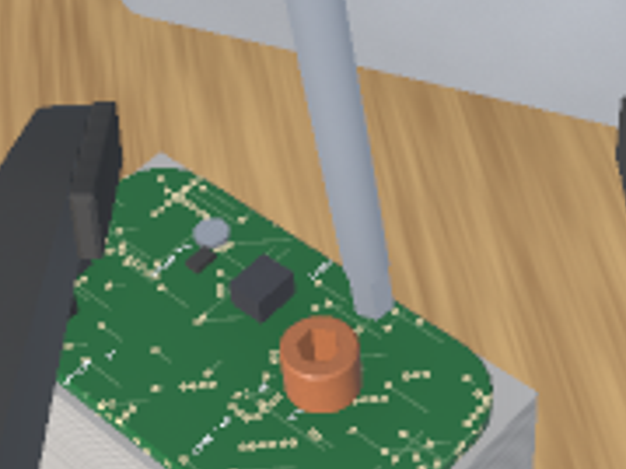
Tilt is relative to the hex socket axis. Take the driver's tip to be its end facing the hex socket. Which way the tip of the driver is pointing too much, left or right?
It points too much to the right.
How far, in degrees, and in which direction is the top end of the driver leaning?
4° to the left
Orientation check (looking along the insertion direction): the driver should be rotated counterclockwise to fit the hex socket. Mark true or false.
True
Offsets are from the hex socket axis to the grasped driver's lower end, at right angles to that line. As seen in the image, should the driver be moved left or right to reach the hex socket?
Left
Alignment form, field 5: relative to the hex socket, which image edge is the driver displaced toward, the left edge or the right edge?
Right edge
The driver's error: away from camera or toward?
Away from the camera.
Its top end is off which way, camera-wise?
Toward the camera.
